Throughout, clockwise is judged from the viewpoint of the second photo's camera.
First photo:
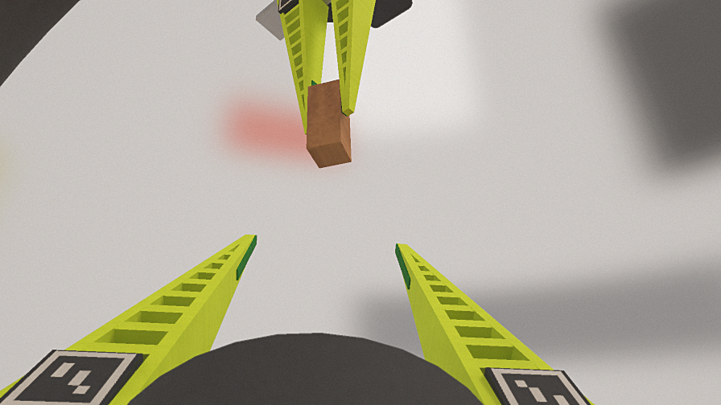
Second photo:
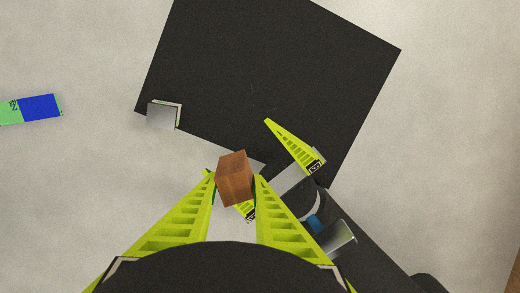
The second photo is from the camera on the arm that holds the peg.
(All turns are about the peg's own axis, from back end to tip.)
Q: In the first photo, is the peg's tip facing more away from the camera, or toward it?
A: Toward

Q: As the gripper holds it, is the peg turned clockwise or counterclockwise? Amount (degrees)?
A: Counterclockwise, 22°
